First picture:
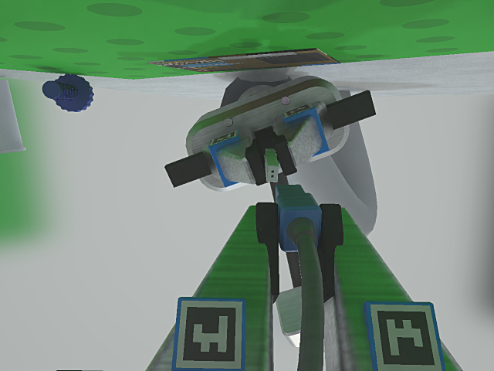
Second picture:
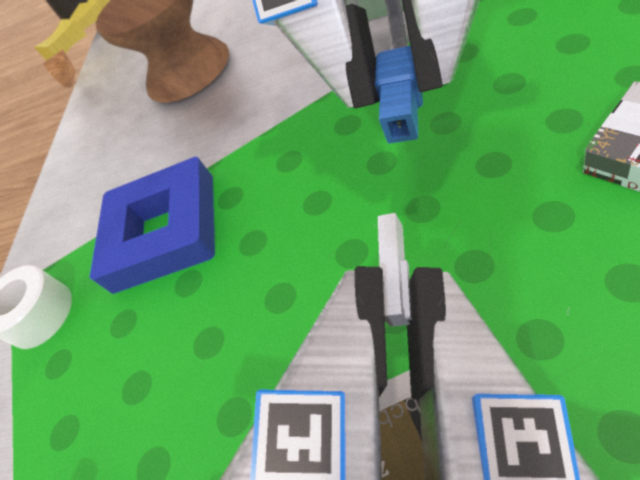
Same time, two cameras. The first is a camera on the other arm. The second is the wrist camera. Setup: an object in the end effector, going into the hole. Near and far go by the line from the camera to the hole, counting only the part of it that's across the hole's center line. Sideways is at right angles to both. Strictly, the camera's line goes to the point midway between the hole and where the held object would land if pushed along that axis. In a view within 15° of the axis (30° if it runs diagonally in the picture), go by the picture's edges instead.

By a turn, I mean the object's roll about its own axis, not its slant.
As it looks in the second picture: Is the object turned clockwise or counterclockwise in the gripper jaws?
Counterclockwise

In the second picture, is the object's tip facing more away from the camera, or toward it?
Away

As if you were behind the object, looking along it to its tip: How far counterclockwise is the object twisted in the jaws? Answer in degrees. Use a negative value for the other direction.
23

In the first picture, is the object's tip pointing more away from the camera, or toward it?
Toward

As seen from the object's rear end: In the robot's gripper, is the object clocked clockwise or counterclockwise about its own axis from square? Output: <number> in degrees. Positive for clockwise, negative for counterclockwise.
-23

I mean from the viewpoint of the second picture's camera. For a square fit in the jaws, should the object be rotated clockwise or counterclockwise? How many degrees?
23° clockwise
